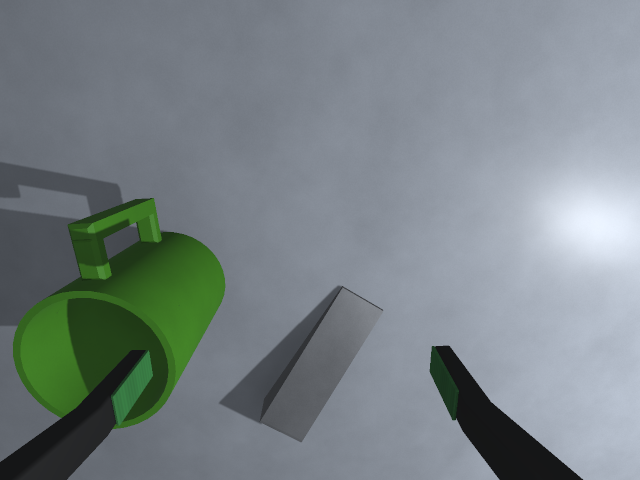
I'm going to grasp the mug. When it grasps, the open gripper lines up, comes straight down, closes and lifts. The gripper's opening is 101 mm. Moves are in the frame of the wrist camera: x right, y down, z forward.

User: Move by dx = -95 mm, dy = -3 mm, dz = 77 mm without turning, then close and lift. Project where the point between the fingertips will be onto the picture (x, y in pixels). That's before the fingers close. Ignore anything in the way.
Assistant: (135, 310)

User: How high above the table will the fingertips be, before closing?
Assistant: 62 mm

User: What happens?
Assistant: It's held firmly, and lifts cleanly.

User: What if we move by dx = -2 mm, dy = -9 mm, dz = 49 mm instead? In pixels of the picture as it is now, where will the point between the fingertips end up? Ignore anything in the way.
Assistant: (294, 309)

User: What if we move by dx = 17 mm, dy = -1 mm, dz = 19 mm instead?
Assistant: (336, 344)

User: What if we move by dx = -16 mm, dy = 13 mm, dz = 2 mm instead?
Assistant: (248, 395)

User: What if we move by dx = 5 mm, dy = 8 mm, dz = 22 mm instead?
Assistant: (307, 362)
